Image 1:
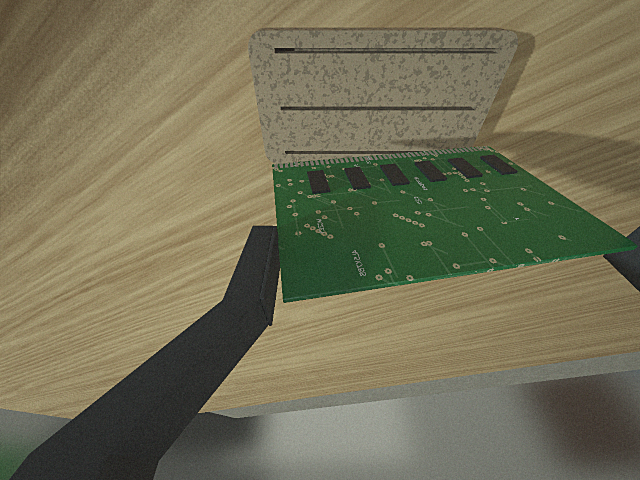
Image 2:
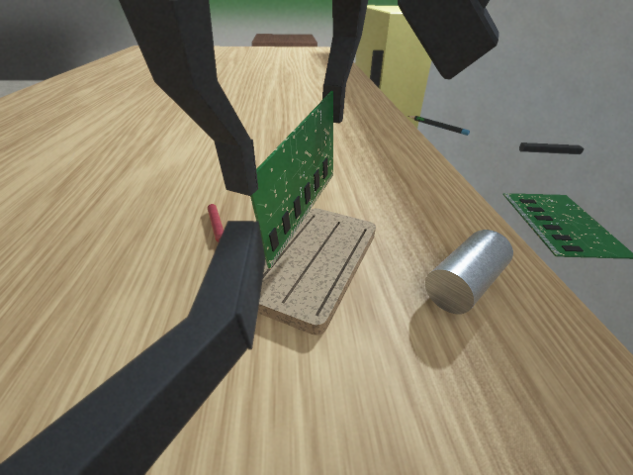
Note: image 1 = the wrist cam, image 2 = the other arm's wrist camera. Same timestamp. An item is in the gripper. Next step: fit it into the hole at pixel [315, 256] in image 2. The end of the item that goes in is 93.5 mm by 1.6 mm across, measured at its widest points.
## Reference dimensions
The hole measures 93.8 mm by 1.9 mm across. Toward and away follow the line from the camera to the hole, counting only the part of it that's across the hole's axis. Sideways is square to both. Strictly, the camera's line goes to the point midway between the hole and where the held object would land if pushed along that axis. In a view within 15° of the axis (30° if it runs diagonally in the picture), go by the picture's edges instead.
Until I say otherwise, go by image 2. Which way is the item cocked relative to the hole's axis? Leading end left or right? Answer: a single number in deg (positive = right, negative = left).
3
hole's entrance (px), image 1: [378, 108]
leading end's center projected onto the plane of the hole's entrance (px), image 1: [374, 125]
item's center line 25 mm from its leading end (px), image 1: [411, 189]
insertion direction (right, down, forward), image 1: [0.00, -0.72, 0.70]

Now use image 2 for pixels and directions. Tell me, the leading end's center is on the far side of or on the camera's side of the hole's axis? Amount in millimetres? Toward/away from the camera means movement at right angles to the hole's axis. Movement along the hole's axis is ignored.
4.1 mm to the far side

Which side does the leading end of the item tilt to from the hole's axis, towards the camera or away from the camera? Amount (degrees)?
9° away

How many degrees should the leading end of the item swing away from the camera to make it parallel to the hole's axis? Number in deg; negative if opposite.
-9
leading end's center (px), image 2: [305, 215]
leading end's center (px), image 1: [385, 156]
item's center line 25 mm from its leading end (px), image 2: [302, 185]
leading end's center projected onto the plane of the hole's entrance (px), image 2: [305, 252]
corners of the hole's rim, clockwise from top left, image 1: [284, 106], [472, 106], [471, 110], [285, 110]

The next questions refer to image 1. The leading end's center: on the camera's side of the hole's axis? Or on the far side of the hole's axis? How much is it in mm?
6.7 mm to the far side

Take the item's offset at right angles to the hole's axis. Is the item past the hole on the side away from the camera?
Yes
